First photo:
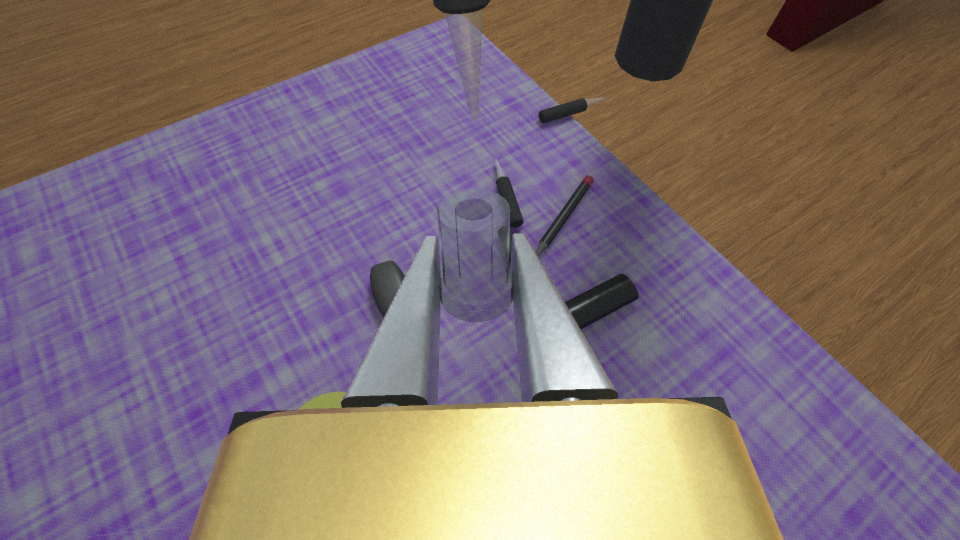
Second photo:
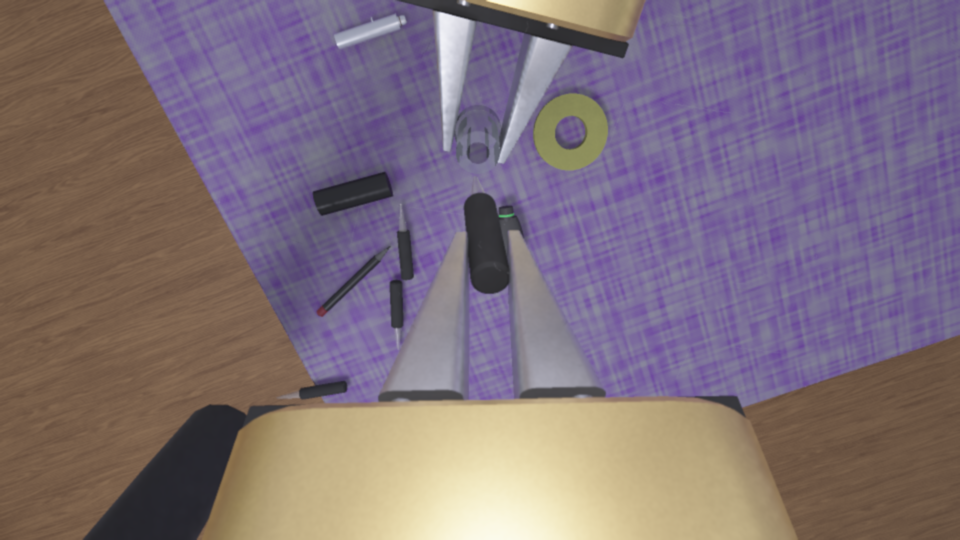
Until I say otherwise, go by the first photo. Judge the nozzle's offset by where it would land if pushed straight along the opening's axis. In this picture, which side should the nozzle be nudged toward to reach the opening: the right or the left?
It should be nudged toward the left.
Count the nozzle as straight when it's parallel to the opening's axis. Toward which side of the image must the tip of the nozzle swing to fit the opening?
Left
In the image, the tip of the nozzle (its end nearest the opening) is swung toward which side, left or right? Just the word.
right
